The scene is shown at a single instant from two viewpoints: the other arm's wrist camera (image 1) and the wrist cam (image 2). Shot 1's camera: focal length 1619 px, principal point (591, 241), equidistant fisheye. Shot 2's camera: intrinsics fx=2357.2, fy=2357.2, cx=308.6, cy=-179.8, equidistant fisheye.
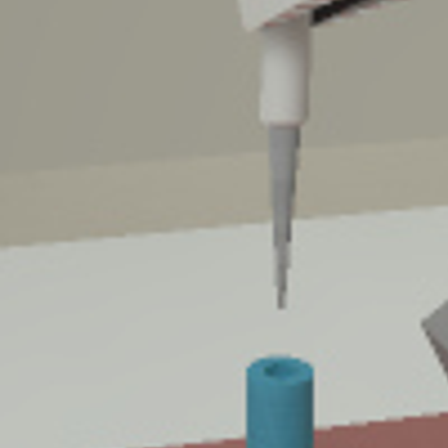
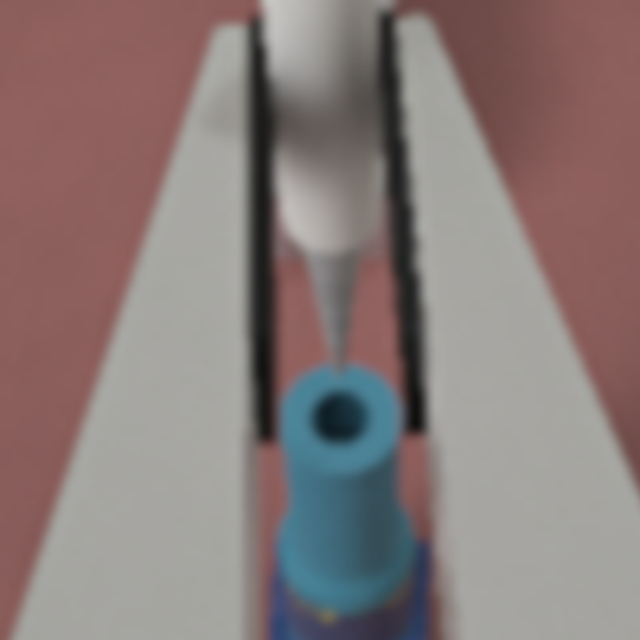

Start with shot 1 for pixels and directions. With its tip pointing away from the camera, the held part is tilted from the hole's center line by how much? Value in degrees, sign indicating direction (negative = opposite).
0
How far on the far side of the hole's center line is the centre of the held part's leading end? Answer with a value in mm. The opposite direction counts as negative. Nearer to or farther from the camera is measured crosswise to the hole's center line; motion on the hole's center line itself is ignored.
0.2
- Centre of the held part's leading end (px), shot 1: (281, 307)
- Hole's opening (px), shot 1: (280, 370)
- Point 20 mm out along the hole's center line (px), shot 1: (281, 251)
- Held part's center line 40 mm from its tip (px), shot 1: (286, 56)
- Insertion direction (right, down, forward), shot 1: [-0.08, 0.94, 0.34]
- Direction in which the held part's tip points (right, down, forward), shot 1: [-0.08, 0.94, 0.34]
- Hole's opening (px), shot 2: (340, 417)
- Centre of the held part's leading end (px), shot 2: (339, 370)
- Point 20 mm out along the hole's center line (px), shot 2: (336, 328)
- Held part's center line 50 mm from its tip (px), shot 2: (324, 80)
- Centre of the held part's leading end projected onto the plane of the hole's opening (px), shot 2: (341, 416)
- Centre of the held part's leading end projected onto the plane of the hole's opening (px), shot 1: (280, 370)
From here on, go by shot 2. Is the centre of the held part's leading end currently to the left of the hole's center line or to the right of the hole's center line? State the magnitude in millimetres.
Right, 0.1 mm
